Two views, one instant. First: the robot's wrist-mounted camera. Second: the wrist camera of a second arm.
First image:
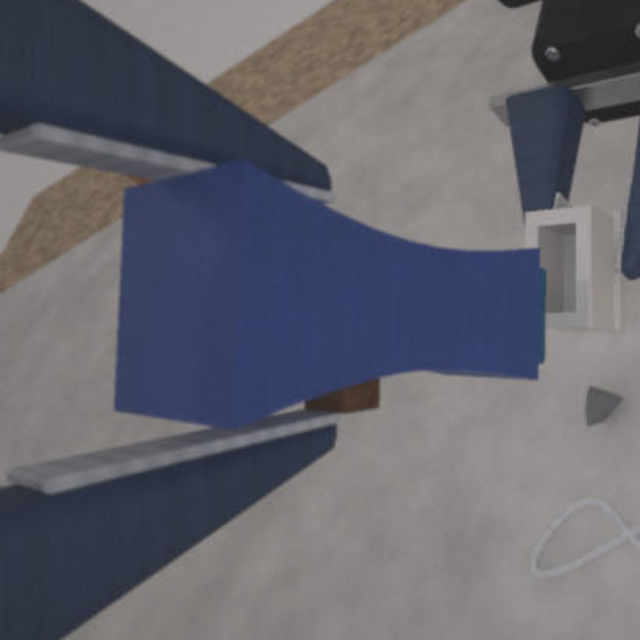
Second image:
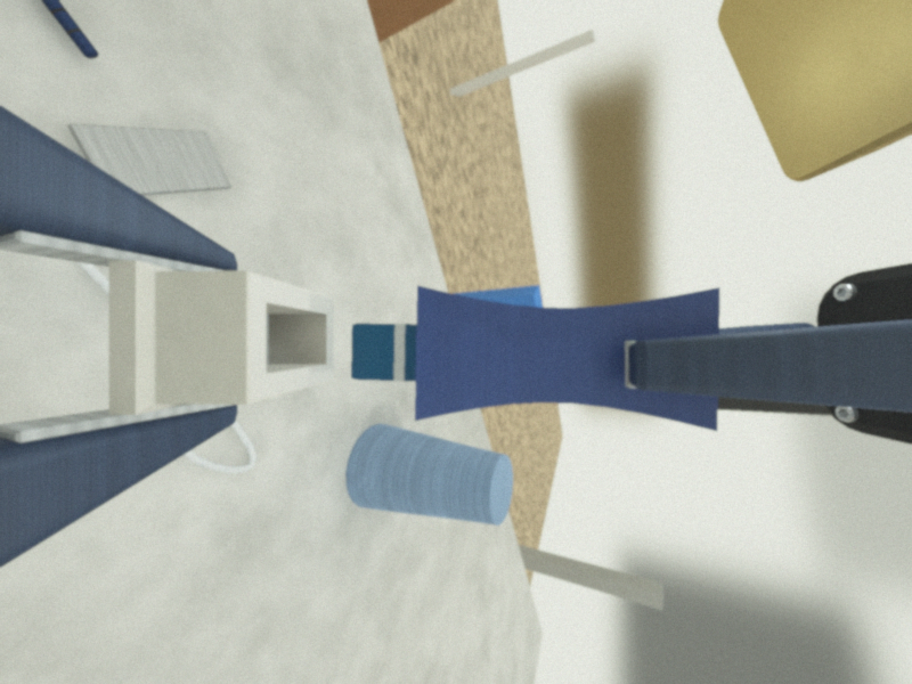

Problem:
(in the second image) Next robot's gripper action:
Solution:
Shift the held fitting 3 mm up in the image and 14 mm towards the camera. Then push it straight in.

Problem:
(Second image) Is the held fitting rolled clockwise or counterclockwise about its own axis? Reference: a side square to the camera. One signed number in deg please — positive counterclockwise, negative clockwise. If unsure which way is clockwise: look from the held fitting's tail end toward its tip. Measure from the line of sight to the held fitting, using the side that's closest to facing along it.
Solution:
+1.7

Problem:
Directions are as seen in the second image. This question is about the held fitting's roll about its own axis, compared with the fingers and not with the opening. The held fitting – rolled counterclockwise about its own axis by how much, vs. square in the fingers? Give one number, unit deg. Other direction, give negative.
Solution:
+0.1

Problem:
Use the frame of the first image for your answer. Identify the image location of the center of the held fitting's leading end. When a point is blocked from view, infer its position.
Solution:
(527, 316)

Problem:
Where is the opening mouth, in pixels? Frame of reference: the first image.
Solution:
(556, 268)

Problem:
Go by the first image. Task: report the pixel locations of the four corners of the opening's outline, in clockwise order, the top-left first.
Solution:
(537, 226), (575, 222), (576, 312), (538, 312)

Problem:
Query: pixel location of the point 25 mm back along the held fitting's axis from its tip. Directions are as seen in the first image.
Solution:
(459, 312)

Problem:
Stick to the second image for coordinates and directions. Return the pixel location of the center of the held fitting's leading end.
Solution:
(369, 350)

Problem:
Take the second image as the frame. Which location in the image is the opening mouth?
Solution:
(301, 338)

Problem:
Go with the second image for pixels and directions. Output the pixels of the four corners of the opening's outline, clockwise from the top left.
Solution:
(265, 302), (326, 314), (326, 364), (265, 373)

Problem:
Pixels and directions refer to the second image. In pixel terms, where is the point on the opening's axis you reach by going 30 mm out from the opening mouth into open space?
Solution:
(441, 338)

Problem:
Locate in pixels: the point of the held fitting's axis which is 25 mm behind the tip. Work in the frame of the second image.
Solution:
(468, 352)

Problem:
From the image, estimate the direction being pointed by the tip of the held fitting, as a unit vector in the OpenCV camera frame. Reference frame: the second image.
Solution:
[-1.00, -0.02, 0.07]

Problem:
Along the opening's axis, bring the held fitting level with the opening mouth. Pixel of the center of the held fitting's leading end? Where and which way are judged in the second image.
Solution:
(328, 350)

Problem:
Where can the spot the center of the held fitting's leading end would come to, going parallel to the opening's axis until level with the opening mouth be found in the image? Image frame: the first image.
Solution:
(548, 316)

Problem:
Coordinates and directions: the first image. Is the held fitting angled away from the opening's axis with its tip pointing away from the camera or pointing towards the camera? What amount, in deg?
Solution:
1.2 deg towards

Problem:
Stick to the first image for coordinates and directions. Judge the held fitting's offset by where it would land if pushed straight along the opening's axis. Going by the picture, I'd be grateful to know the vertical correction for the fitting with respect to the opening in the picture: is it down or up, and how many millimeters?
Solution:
Up, 14 mm
